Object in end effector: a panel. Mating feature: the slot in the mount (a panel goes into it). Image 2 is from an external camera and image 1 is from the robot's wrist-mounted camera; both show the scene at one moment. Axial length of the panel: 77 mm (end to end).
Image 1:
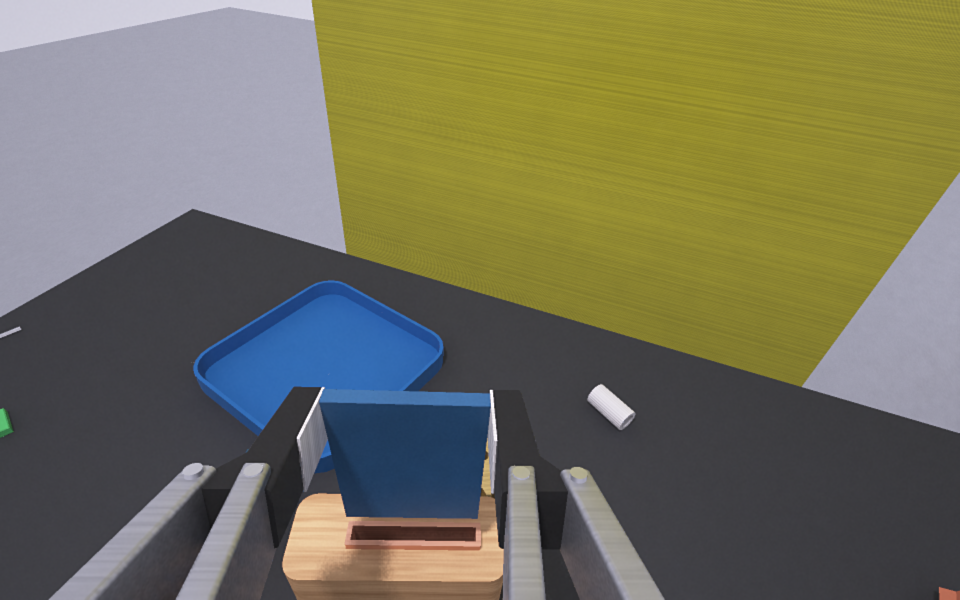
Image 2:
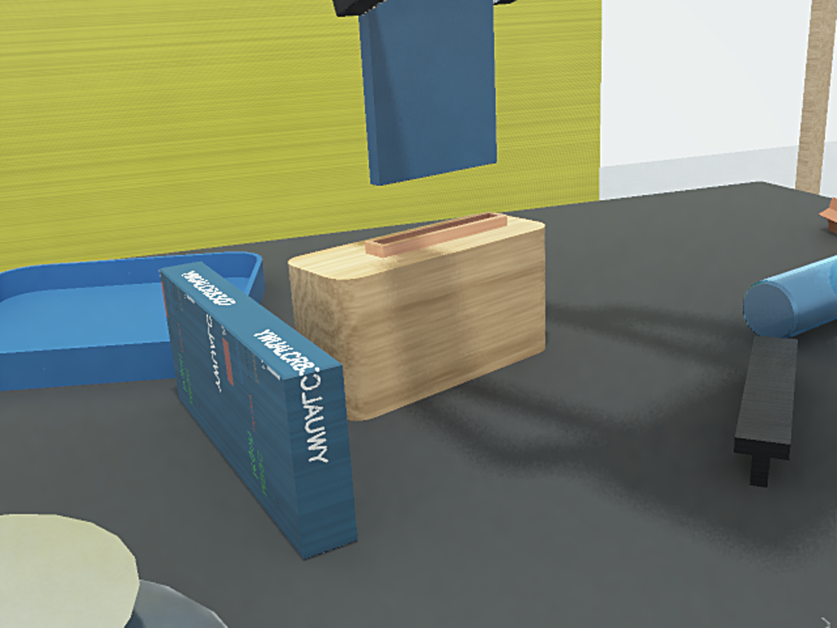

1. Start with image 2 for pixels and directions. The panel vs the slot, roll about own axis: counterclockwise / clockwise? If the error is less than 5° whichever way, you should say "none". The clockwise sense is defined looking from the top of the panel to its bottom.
none
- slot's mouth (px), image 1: (414, 533)
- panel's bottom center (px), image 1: (412, 511)
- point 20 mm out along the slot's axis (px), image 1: (412, 512)
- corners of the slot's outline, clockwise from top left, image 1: (352, 525), (475, 527), (476, 541), (350, 539)
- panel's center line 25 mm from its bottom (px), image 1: (411, 481)
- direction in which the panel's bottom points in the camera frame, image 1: [-0.06, 0.77, 0.64]
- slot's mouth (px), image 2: (438, 227)
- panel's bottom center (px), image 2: (436, 173)
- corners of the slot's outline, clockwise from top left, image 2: (372, 241), (488, 213), (499, 215), (383, 244)
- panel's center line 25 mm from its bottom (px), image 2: (433, 103)
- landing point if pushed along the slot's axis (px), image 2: (439, 227)
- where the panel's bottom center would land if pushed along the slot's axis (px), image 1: (414, 533)
